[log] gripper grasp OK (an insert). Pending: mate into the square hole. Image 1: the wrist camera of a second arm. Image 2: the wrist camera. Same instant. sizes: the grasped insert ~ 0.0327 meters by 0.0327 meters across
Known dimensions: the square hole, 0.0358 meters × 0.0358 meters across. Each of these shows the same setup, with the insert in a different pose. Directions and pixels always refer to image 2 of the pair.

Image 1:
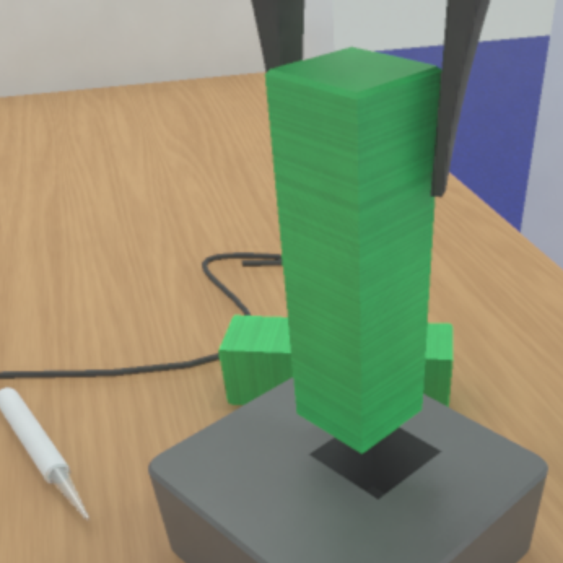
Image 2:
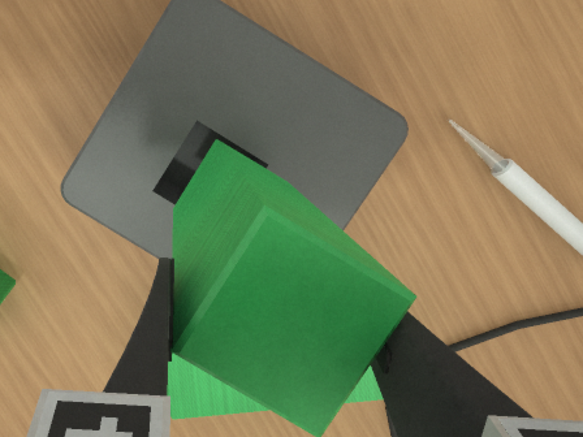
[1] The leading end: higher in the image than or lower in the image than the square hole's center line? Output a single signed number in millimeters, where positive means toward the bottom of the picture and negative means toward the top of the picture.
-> 3.8
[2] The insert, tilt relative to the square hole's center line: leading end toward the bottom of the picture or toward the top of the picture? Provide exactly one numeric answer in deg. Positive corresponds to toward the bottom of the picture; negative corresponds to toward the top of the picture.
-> 1
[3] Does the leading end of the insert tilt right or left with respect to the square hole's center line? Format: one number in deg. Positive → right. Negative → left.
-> 0
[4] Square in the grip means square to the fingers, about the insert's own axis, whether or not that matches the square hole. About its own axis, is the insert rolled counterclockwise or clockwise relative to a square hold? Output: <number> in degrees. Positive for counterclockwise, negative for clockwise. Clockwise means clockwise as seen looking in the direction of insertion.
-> -28
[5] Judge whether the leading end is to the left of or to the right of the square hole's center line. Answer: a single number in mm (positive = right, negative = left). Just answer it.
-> 6.8

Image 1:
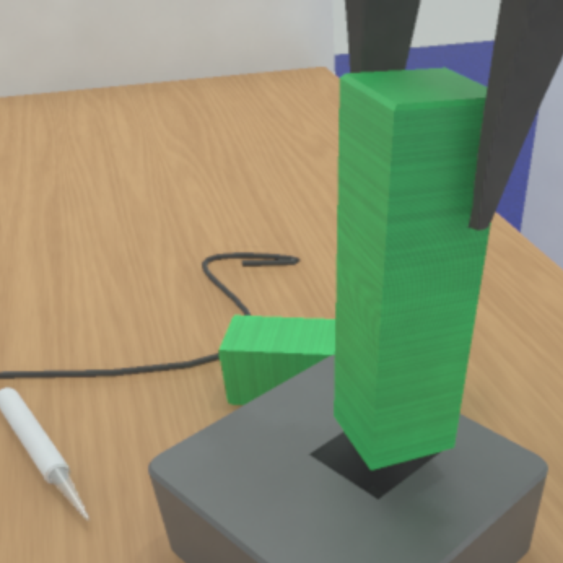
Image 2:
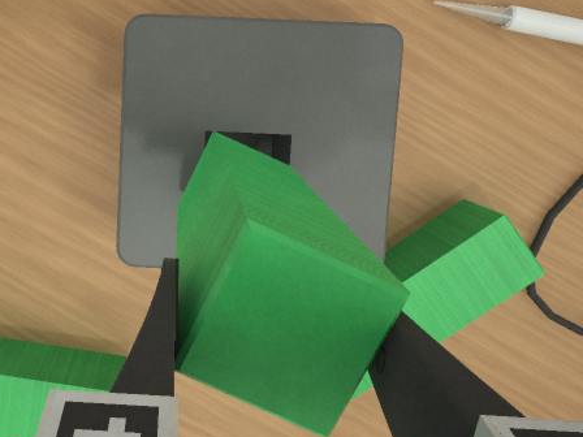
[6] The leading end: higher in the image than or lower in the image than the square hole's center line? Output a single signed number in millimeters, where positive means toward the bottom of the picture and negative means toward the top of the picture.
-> 1.7
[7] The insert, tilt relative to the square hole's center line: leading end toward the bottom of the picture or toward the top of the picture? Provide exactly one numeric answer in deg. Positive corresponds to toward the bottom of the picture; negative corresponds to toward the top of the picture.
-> -3
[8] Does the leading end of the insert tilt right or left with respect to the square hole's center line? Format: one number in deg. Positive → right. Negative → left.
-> 1
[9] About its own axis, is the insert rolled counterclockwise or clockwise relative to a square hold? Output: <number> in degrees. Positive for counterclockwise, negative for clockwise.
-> -22
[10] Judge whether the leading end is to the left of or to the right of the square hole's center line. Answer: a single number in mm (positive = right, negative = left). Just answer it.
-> -6.6

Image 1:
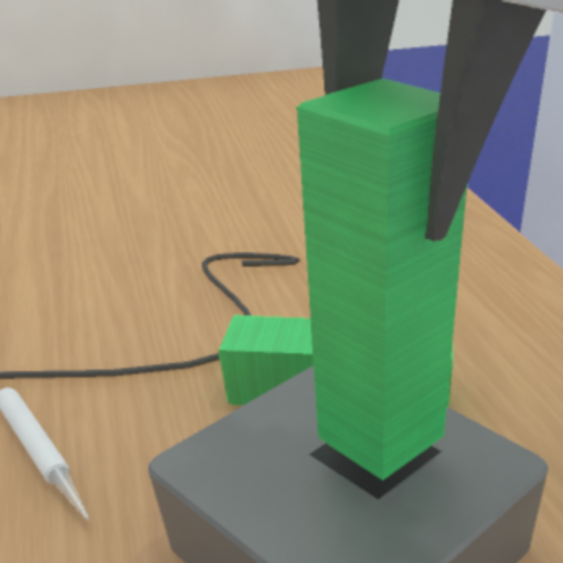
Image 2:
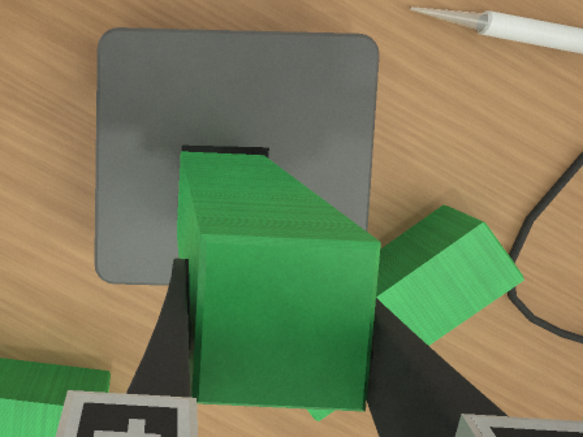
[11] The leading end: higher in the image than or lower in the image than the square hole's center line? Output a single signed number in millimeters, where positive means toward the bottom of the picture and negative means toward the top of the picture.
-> 0.1
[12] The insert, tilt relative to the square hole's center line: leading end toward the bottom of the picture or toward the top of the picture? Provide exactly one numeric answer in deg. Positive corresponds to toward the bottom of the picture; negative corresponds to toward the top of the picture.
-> 0
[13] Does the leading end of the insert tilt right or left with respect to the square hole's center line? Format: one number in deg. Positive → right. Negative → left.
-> 0
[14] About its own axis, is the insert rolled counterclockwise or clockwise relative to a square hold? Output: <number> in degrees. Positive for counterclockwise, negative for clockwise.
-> 0
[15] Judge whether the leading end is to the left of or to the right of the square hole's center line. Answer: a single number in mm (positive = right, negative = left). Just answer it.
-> -2.6

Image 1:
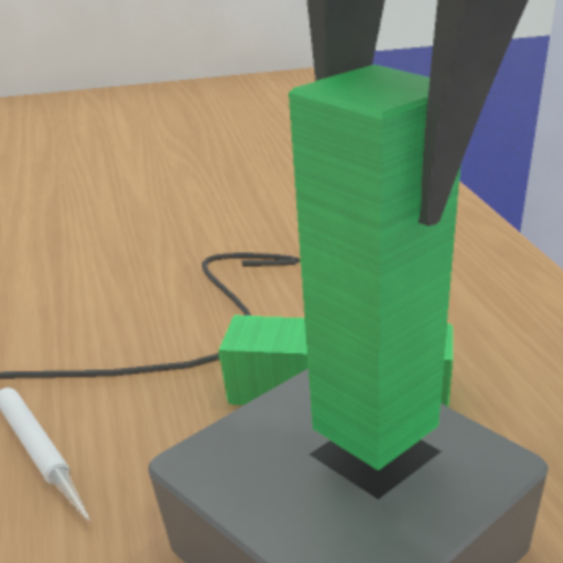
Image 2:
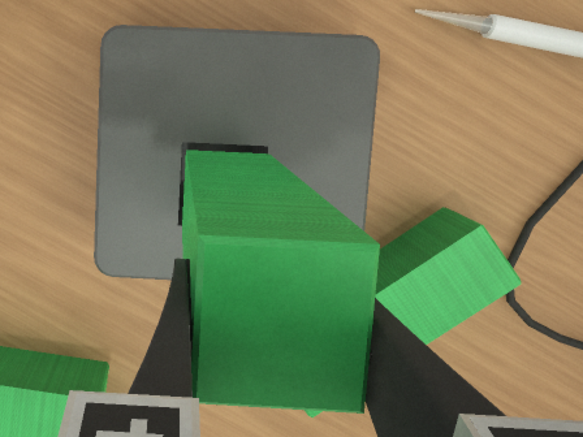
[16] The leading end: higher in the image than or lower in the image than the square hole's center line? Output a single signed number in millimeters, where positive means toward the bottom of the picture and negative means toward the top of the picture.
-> 0.0
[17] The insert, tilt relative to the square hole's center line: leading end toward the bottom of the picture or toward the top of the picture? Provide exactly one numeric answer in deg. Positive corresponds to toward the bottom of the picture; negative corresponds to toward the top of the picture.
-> 0
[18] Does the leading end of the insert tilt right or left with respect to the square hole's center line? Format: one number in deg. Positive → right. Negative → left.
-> 0
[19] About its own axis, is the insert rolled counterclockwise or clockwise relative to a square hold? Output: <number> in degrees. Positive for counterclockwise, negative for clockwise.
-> 0
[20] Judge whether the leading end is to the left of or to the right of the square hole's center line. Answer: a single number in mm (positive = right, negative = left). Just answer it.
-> 0.0

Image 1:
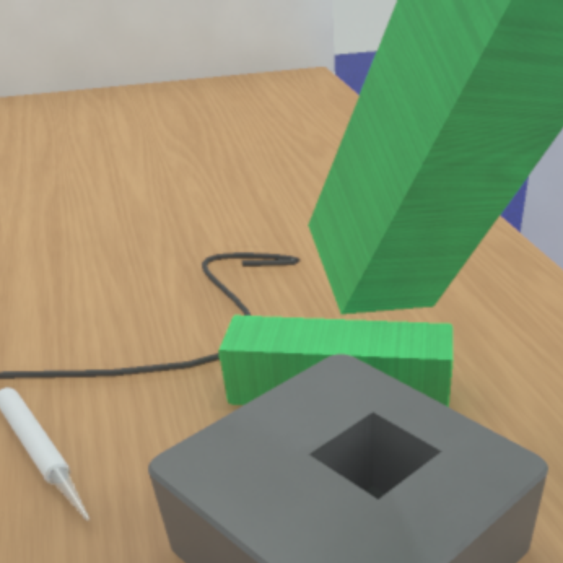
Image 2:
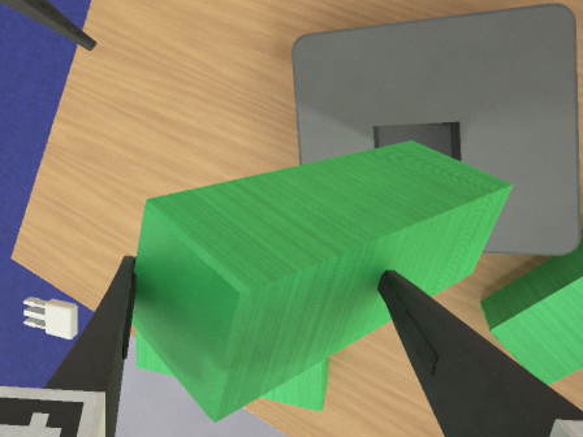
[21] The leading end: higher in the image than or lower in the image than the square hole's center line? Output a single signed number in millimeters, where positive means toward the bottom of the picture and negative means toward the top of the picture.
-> 1.4
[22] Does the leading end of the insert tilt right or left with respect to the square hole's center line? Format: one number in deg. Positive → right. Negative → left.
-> 30
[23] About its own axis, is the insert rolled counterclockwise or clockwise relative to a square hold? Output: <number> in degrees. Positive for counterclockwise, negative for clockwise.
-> -11
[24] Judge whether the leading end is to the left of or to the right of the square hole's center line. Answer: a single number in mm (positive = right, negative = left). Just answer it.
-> 4.5

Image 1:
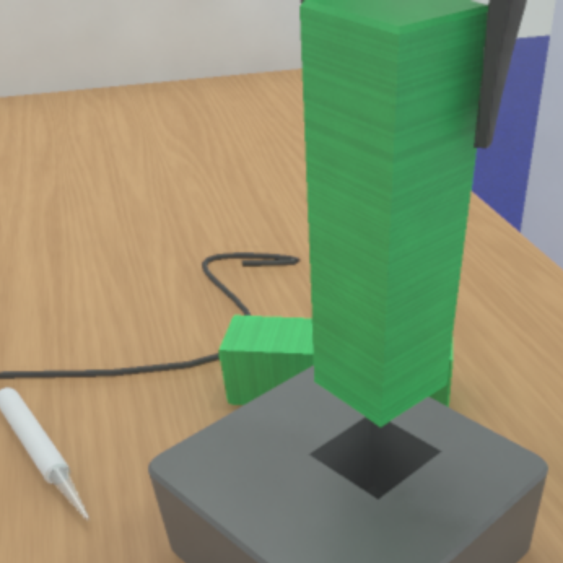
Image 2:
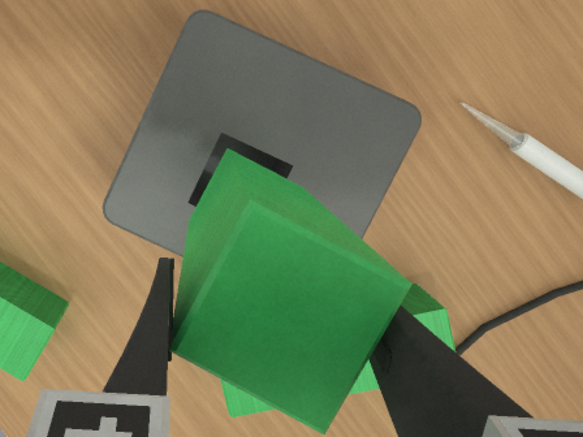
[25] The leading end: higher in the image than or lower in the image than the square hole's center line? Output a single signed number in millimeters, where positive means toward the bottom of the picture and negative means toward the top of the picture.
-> 2.0
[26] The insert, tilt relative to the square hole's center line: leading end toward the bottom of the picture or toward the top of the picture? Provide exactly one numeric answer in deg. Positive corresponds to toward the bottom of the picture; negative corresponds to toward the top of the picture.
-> 2
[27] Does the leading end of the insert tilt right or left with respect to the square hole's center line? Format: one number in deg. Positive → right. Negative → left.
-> 2
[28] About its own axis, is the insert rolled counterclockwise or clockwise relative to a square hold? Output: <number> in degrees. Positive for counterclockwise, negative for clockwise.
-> -24
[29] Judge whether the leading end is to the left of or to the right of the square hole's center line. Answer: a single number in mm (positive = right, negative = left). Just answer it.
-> -1.0
